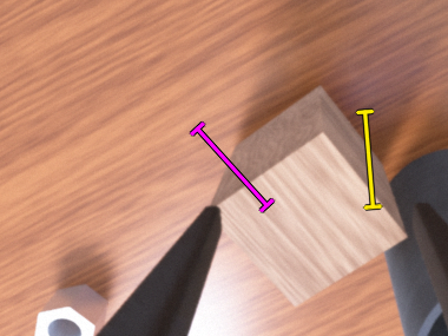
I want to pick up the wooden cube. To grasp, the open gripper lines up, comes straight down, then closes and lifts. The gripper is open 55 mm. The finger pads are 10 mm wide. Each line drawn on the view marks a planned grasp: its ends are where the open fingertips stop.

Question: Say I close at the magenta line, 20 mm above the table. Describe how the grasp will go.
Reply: A finger hits the wooden cube on the way in.
